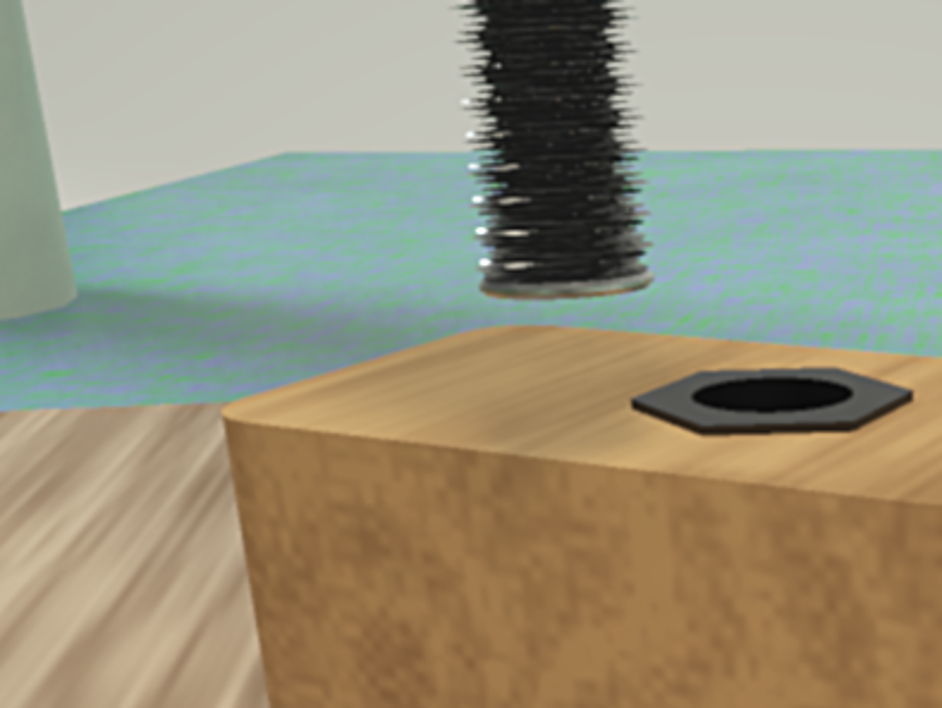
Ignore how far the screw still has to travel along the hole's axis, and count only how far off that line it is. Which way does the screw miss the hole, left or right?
left

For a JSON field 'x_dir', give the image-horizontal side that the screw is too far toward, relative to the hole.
left

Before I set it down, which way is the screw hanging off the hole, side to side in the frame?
Left

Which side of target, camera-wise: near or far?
Near.

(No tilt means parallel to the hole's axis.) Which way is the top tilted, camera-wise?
Away from the camera.

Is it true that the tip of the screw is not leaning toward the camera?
No

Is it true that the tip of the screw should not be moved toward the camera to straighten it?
Yes
